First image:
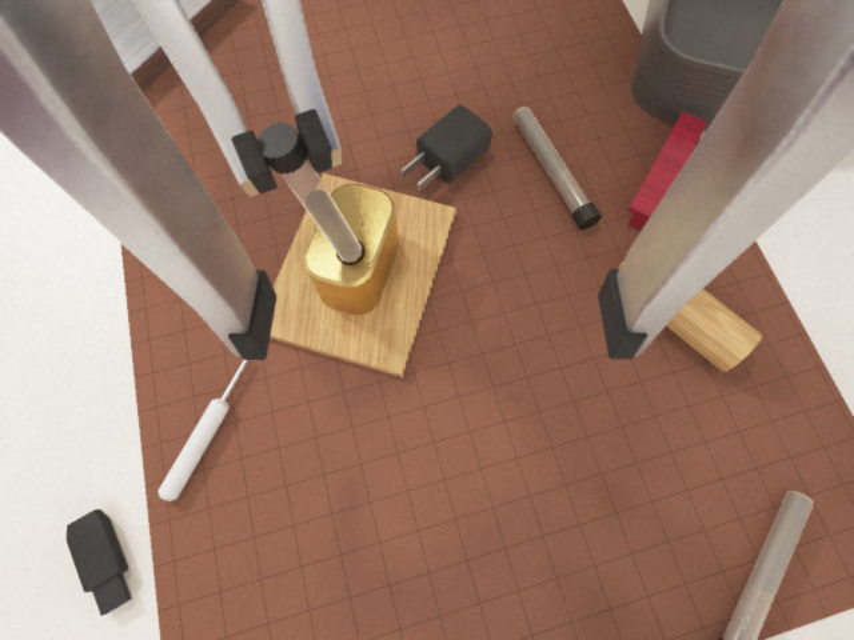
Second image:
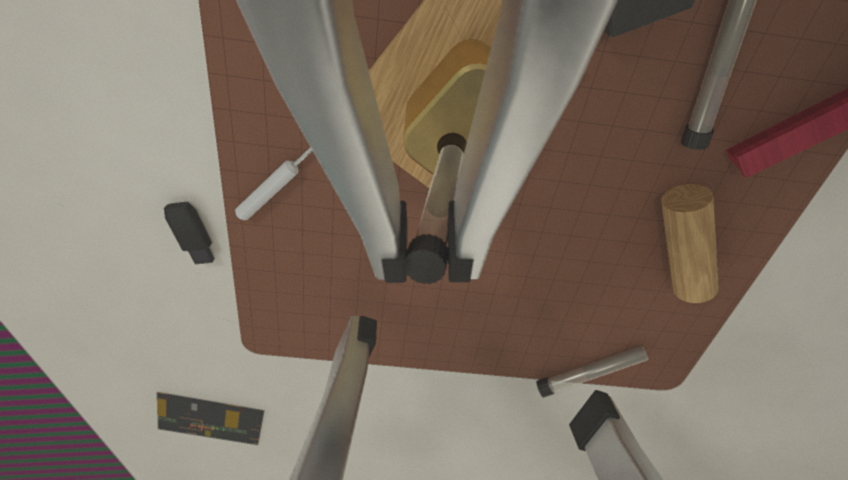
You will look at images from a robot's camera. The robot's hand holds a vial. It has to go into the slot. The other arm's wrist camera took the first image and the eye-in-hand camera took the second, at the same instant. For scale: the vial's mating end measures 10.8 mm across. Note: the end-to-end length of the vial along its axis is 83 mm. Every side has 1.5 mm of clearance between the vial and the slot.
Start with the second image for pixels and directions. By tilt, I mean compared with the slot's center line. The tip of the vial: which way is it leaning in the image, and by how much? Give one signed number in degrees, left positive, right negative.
-8.0°
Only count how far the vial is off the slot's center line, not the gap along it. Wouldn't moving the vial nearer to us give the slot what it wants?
Yes
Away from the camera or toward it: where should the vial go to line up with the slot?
Toward it
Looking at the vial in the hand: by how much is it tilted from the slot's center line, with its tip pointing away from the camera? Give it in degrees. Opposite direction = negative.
3.2
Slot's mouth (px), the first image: (350, 251)
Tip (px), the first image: (350, 252)
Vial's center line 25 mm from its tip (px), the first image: (333, 226)
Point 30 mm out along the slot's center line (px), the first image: (340, 218)
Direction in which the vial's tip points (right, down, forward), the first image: [0.14, 0.33, 0.93]
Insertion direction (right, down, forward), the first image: [-0.01, 0.35, 0.94]
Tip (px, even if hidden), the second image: (451, 155)
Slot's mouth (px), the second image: (452, 146)
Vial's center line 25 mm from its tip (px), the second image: (445, 181)
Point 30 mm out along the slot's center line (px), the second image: (455, 180)
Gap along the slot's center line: 3.5 mm
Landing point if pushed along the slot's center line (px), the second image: (451, 151)
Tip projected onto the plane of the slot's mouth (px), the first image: (351, 255)
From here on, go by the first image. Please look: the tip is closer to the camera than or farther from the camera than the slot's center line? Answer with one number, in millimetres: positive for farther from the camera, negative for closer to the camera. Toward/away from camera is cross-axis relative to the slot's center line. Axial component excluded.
-2.3
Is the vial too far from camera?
No
